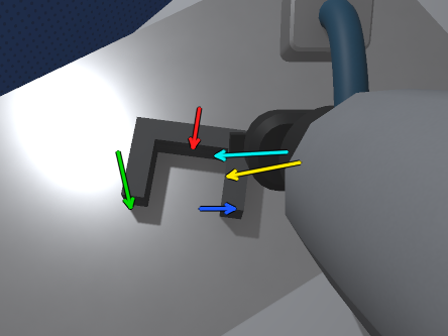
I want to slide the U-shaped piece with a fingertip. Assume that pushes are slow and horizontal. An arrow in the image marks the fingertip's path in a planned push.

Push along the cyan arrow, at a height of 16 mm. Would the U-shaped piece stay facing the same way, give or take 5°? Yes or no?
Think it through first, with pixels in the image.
The push goes from (286, 152) to (216, 155).
In the image, it goes mostly left.
The center of mass is at (190, 159).
The push's line passes through the center of mass.
Pushing left, through the center of mass, slides it with almost no turn.
Answer: Yes
